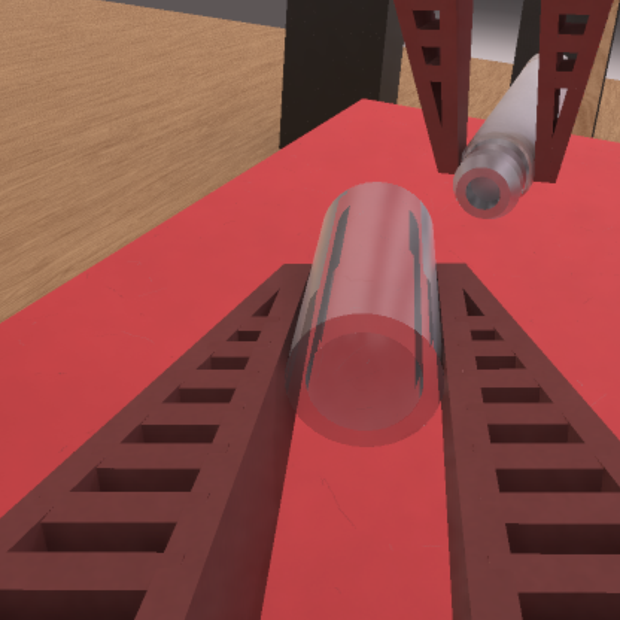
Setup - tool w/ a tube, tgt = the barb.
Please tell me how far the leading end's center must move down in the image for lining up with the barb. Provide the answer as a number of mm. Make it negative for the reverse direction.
+0.2
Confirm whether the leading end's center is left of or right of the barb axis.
Left
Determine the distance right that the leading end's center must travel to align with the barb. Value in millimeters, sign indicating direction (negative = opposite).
+13.7
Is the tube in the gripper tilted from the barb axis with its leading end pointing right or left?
Left
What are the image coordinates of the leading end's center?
[377, 233]
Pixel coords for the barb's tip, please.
[482, 193]
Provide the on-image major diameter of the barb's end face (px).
55
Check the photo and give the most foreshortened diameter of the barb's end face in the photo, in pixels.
50
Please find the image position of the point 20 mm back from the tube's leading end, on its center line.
[372, 288]
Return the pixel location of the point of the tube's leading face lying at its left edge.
[322, 233]
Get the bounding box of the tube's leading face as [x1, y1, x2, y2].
[322, 181, 433, 282]
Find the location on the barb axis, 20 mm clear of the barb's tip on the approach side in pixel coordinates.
[460, 232]
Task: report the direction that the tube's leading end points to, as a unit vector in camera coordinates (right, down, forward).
[0.02, -0.39, 0.92]
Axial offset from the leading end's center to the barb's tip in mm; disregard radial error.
25.3 mm
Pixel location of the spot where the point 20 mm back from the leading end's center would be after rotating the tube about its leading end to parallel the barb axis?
[336, 284]
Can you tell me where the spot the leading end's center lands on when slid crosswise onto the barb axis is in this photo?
[453, 244]
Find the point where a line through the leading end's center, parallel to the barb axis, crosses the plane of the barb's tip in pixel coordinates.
[416, 185]
